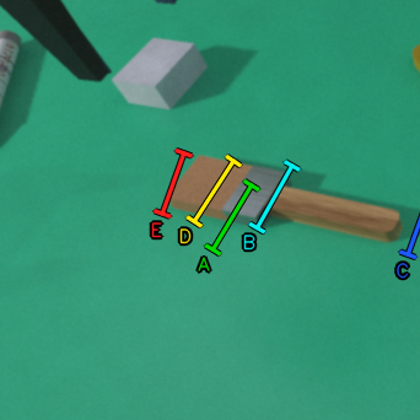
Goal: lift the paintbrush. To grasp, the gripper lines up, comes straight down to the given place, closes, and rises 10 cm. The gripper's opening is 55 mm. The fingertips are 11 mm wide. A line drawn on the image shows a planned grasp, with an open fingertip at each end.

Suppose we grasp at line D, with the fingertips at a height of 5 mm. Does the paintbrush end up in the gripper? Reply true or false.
true
